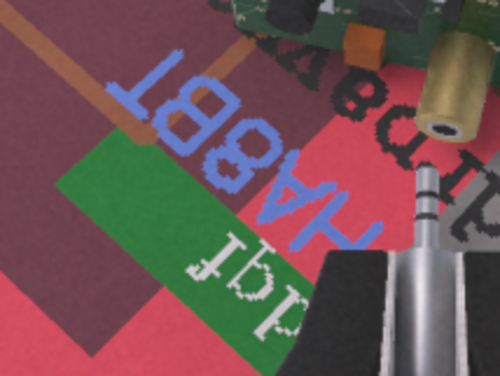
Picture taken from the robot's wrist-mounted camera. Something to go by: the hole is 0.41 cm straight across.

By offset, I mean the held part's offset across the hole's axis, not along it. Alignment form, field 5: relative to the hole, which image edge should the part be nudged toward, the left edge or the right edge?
Right edge
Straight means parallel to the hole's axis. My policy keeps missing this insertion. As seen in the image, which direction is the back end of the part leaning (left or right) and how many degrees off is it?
Right, 12 degrees
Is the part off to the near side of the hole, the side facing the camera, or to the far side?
near
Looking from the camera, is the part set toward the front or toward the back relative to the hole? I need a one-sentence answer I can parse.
It is set toward the front.
